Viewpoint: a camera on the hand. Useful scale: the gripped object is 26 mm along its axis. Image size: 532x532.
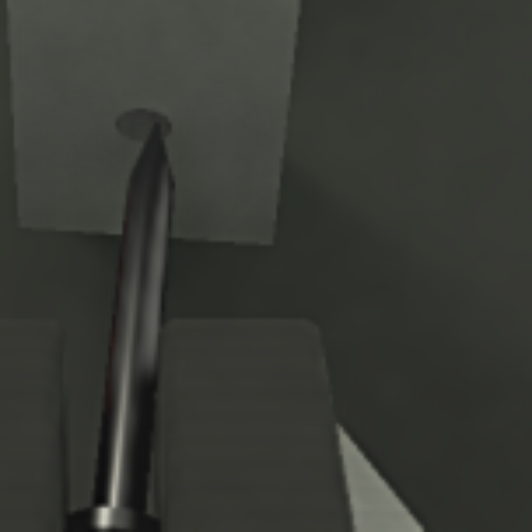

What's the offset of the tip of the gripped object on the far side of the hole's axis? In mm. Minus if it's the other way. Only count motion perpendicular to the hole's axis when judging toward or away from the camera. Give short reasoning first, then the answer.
Tip at [156, 125], hole at [143, 125]
Gap along the axis ≈ 2.1 mm
Pushed straight in, it lands at [158, 97]
Its miss has a component of 29.6 px closer to the camera
Scale that way ≈ 9.58 px/mm
Offset = 29.6 / 9.58 = 3.1 mm
Answer: -3.1

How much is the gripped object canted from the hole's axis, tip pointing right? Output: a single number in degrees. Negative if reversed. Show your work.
Tip at [156, 125]
20 mm back along its center line: [126, 434]
If it were straight, that would be at [135, 436]
The difference has a component of 9.2 px left
At about 18.72 px/mm, that's 9.2 / 18.72 = 0.5 mm
Its back end leans asin(0.5 / 20) = 1° that way, so its tip points right
Answer: +1

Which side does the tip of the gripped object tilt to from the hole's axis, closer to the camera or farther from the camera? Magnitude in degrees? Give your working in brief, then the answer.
Tip at [156, 125]
20 mm back along its center line: [126, 434]
If it were straight, that would be at [135, 436]
The difference has a component of 0.3 px closer to the camera
At about 9.13 px/mm, that's 0.3 / 9.13 = 0.0 mm
Its back end leans asin(0.0 / 20) = 0° that way
Answer: 0 degrees

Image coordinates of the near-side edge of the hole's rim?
[144, 109]

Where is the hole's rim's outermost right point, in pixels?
[171, 128]

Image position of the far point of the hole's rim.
[142, 142]
